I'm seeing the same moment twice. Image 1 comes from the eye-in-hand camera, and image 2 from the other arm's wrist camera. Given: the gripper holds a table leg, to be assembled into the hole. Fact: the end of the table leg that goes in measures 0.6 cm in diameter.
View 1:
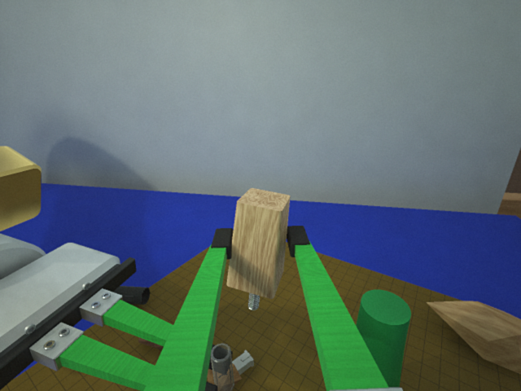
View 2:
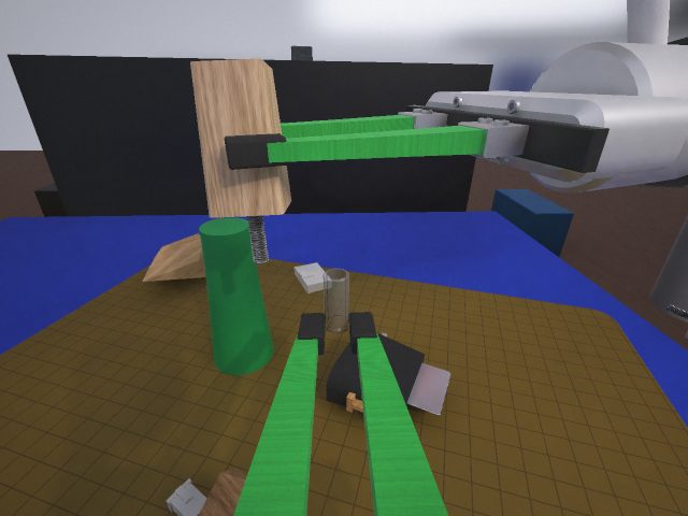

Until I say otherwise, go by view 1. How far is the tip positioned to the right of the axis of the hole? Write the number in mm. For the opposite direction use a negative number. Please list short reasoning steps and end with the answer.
Tip at (253, 306), hole at (220, 352)
Gap along the axis ≈ 2.4 mm
Pushed straight in, it lands at (253, 309)
Its miss has a component of 35.9 px to the right
Scale that way ≈ 1.91 px/mm
Offset = 35.9 / 1.91 = 18.8 mm
=> +18.8
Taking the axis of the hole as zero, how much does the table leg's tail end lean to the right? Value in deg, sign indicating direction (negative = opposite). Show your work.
Tip at (253, 306)
50 mm back along its center line: (261, 229)
If it were straight, that would be at (249, 229)
The difference has a component of 11.8 px to the right
At about 1.99 px/mm, that's 11.8 / 1.99 = 5.9 mm
Its tail end leans asin(5.9 / 50) = 7° that way, so its tip points to the left
=> +7
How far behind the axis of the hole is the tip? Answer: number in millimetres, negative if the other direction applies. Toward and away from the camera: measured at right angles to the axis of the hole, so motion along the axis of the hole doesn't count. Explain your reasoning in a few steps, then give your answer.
View 1: tip at (253, 306), hole at (220, 352)
View 2: tip at (261, 260), hole at (336, 273)
Let g be the gap along the axis, d the offset away from view 1's camera, and s the offset to the right in view 1
s ≈ 18.8 mm
In view 1 it looks 18.2 mm out along the axis: 0.62 g + 0.78 d - 0.08 s = 18.2
In view 2 it looks 5.6 mm out along the axis: 0.87 g - 0.21 d + 0.45 s = 5.6
Solving: g = 2.4 mm, d = 23.4 mm
=> +23.4
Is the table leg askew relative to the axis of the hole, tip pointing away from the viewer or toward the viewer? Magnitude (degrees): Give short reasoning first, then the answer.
Tip at (253, 306)
50 mm back along its center line: (261, 229)
If it were straight, that would be at (249, 229)
The difference has a component of 0.9 px toward the viewer
At about 1.0 px/mm, that's 0.9 / 1.0 = 0.9 mm
Its tail end leans asin(0.9 / 50) = 1° that way, so its tip points away from the viewer
=> Away, 1°
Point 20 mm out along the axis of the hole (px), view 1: (216, 320)
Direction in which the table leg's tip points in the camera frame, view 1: [-0.09, 0.92, 0.37]
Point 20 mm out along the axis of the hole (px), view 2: (335, 224)
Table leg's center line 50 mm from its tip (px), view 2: (242, 122)
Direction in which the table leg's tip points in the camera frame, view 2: [0.04, 0.93, 0.36]
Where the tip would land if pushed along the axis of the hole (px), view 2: (261, 266)
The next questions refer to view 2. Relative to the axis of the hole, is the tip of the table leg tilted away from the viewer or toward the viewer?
Toward
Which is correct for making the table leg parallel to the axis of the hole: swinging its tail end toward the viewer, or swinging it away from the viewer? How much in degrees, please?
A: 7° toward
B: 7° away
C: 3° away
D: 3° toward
A
